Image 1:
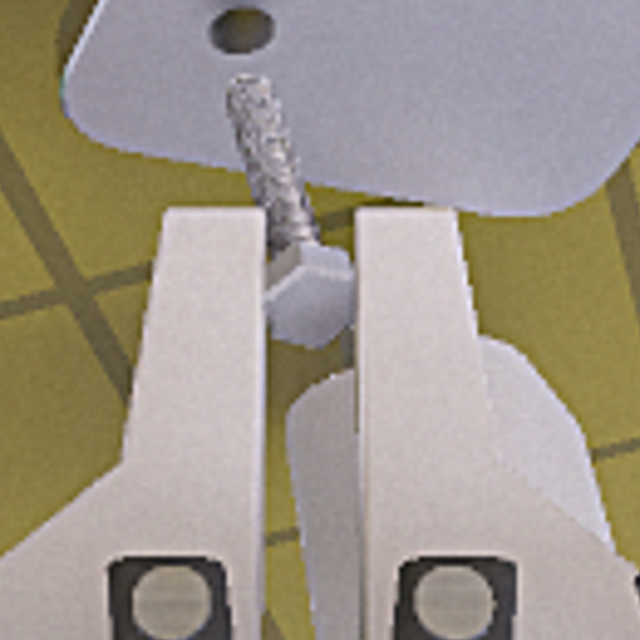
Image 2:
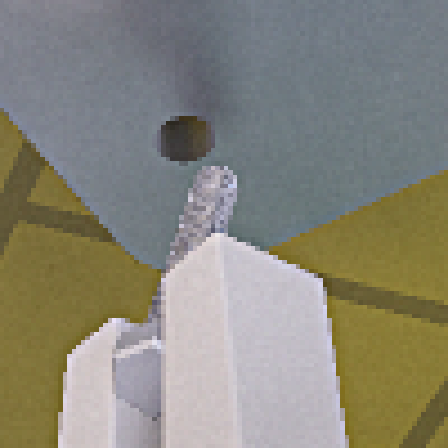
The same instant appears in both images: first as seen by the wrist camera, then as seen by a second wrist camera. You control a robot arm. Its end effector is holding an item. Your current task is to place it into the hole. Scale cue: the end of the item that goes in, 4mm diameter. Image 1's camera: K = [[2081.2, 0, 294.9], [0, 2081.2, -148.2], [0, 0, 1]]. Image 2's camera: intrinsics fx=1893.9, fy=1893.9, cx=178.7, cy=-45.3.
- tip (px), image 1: (248, 94)
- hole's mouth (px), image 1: (242, 31)
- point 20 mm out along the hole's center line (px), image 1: (274, 230)
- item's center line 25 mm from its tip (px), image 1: (303, 273)
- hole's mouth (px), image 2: (185, 139)
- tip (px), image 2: (217, 183)
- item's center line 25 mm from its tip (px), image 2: (163, 348)
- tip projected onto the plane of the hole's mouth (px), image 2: (214, 154)
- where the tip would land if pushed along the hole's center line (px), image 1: (243, 58)

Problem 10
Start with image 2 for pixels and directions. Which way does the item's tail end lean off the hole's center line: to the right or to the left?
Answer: left

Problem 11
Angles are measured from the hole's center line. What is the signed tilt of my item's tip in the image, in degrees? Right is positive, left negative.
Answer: 12°

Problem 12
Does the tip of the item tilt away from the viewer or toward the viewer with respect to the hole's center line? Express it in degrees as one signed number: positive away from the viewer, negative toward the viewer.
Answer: 14

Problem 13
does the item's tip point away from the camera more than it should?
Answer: yes

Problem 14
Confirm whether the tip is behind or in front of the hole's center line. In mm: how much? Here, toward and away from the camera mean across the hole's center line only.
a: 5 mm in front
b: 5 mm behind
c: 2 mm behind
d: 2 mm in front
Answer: c

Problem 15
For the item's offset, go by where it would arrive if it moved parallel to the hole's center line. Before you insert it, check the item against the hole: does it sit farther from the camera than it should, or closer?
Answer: Farther
